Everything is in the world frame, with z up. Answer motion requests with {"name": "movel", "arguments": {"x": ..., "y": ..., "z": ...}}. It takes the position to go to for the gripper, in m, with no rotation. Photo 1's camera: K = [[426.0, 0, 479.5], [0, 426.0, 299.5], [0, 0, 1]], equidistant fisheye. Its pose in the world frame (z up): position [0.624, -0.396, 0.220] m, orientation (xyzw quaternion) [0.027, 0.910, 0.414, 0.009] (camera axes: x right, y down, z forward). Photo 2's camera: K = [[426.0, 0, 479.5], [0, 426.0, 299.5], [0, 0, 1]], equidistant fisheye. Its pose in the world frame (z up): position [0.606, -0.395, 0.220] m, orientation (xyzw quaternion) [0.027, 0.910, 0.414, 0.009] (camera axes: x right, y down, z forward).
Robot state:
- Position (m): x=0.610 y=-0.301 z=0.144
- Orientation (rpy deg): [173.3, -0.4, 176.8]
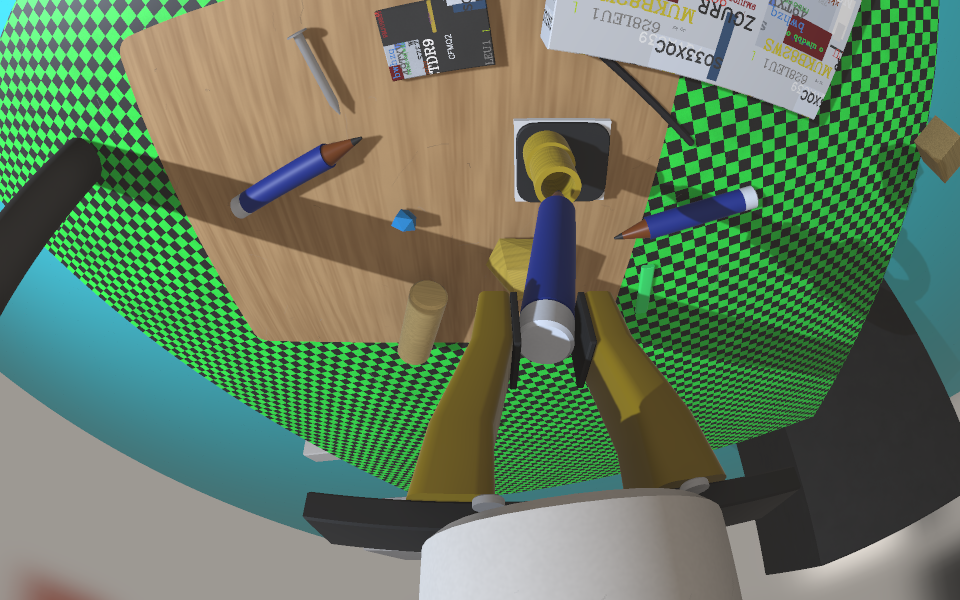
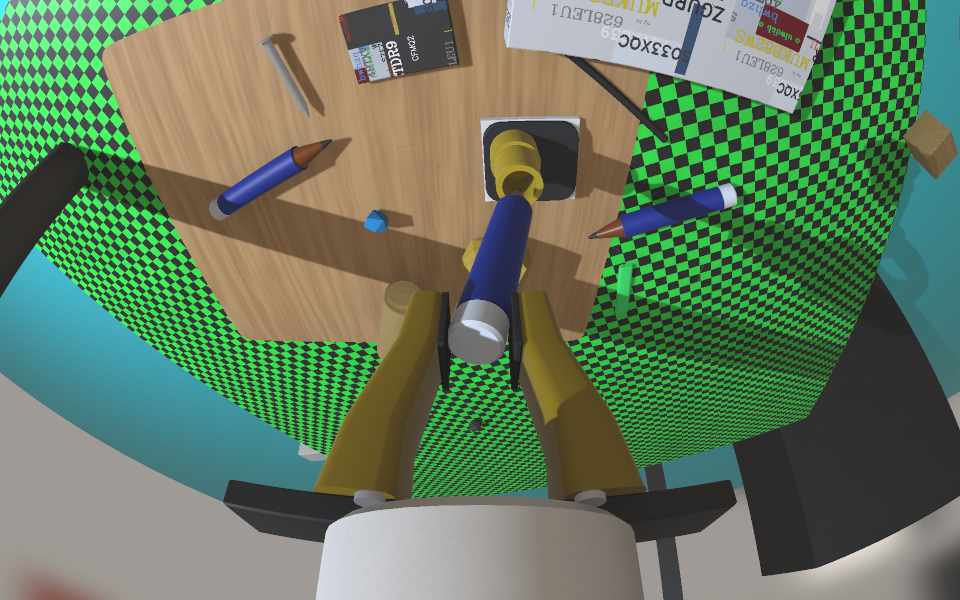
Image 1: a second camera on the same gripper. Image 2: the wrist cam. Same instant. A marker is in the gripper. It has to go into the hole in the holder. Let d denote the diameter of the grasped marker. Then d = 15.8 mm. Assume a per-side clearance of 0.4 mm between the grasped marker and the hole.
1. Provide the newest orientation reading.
[173.3, -0.4, 176.8]
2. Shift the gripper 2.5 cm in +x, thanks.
{"name": "movel", "arguments": {"x": 0.635, "y": -0.301, "z": 0.144}}
